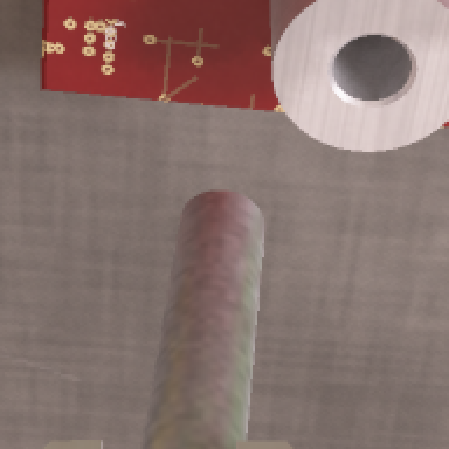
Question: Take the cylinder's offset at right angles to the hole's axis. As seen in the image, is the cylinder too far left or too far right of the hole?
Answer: Too far left

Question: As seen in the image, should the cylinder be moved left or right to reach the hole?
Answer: Right

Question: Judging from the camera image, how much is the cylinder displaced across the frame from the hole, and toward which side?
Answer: 17 mm toward the left

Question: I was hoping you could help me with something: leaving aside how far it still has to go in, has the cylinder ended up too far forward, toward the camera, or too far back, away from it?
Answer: back

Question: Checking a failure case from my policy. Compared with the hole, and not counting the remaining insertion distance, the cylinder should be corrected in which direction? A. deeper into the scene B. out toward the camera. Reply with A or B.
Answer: B

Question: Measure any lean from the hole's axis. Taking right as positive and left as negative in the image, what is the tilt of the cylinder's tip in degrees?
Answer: 4°
